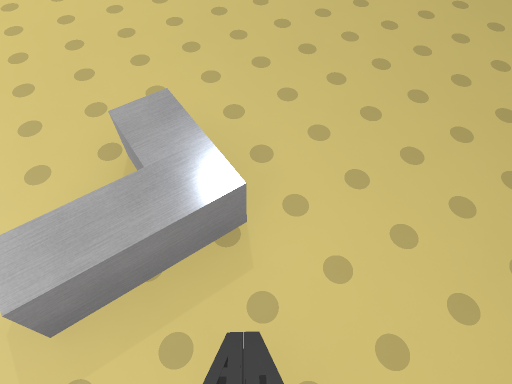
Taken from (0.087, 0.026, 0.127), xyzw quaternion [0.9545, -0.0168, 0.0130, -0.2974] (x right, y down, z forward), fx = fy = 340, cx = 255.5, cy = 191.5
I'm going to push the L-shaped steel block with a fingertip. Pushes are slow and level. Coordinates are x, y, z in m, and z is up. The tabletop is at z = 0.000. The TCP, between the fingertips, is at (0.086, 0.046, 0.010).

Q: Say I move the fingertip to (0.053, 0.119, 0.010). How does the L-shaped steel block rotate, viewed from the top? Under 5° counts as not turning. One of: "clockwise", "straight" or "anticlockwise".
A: anticlockwise

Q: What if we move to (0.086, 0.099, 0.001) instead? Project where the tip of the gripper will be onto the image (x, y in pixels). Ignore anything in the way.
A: (241, 219)

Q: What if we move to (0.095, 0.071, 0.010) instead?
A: (268, 274)

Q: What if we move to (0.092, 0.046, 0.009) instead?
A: (263, 351)
